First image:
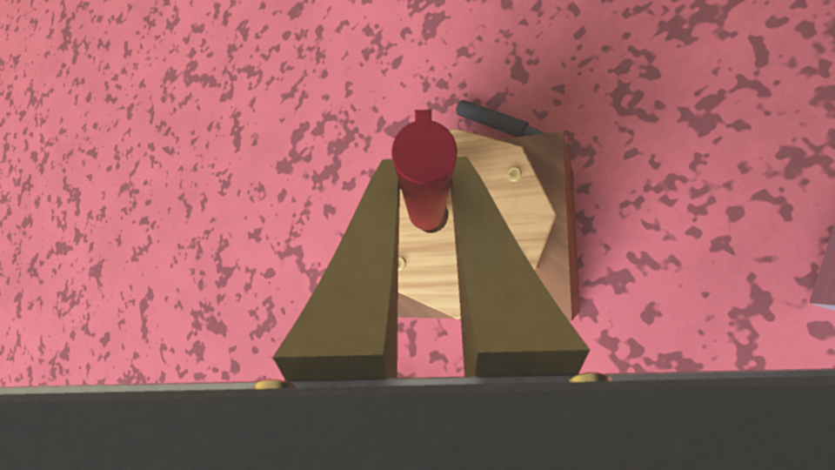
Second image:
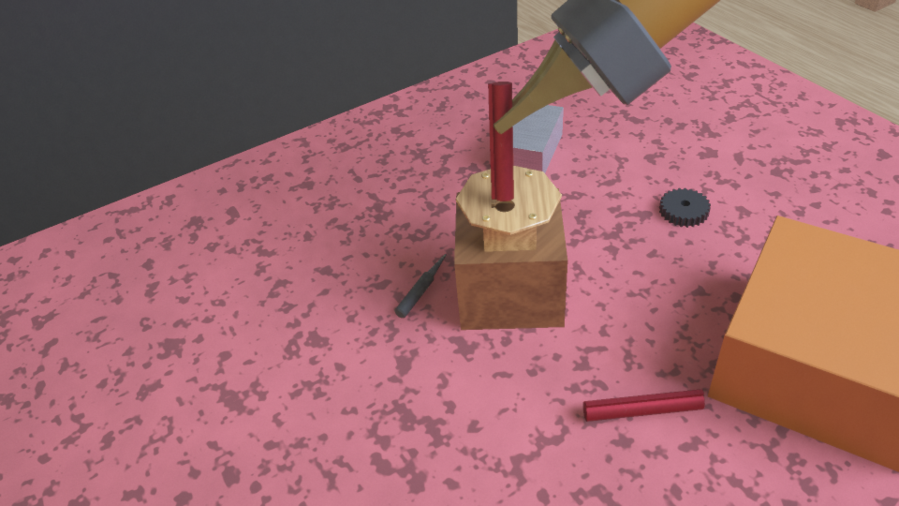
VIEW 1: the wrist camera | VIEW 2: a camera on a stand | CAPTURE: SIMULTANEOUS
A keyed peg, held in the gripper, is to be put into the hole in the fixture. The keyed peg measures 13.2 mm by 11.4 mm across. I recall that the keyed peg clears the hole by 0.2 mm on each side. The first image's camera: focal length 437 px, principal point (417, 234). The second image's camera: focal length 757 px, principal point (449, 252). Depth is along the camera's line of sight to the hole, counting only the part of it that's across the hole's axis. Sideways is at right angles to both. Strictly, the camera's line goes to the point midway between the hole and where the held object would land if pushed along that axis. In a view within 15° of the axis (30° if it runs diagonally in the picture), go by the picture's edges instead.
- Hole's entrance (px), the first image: (431, 215)
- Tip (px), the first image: (426, 212)
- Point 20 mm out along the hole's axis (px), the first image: (407, 205)
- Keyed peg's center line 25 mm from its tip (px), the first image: (425, 197)
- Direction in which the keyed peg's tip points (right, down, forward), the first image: [0.02, 0.11, 0.99]
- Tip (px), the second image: (504, 198)
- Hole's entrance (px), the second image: (504, 205)
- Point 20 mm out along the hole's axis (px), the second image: (503, 178)
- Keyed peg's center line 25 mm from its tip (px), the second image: (503, 156)
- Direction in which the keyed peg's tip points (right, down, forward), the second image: [0.05, 0.92, 0.38]
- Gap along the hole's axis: 5.2 mm
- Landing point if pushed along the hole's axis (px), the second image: (504, 205)
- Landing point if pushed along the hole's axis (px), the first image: (431, 215)
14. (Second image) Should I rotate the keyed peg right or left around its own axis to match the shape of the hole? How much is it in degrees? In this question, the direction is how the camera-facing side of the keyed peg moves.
Left, 1°
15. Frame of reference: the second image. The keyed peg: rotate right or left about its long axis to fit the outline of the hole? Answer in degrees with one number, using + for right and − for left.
-1
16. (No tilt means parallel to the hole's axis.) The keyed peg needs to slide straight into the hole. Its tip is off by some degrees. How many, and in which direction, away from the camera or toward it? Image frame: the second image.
21 degrees, toward the camera.
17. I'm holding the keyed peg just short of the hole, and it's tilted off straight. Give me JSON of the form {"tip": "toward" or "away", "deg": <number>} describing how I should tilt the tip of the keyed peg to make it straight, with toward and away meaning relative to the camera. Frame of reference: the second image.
{"tip": "away", "deg": 21}
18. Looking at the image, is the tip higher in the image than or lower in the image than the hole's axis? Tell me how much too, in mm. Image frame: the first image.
0.0 mm
